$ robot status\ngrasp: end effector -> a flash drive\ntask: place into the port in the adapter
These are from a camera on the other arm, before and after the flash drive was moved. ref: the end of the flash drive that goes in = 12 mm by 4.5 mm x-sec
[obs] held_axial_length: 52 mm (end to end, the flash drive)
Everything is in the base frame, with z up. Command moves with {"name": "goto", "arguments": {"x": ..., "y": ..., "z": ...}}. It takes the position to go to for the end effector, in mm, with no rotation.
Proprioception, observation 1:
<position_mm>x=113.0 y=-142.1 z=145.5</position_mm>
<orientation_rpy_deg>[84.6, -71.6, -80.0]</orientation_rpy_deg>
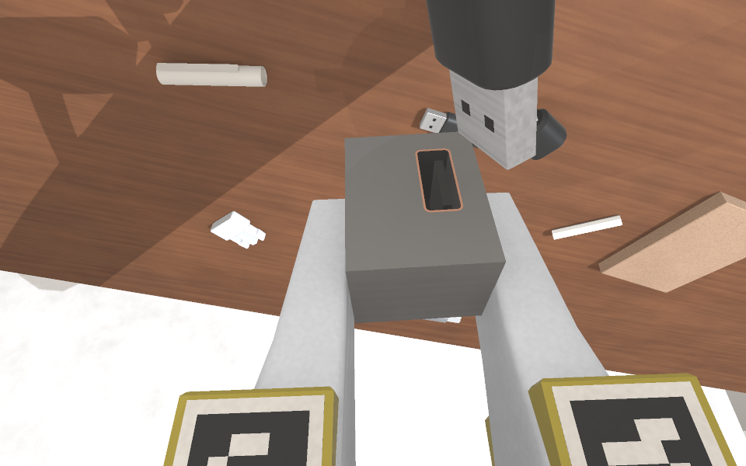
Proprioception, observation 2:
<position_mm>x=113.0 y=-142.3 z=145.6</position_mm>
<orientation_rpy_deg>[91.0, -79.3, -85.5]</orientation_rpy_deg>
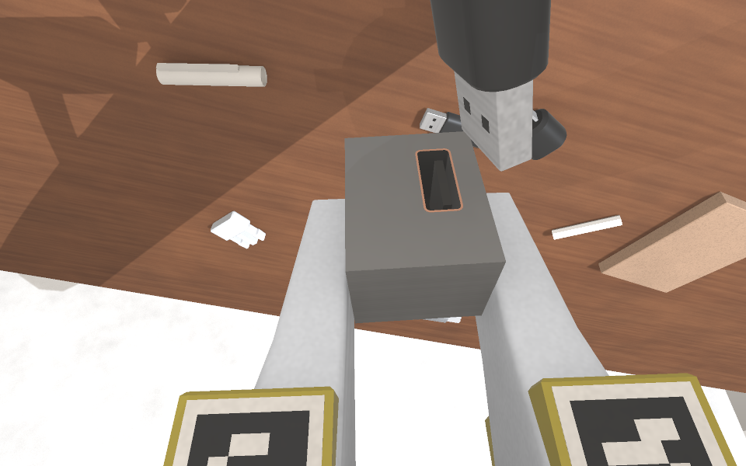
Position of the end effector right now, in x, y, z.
x=113.0 y=-142.3 z=145.6
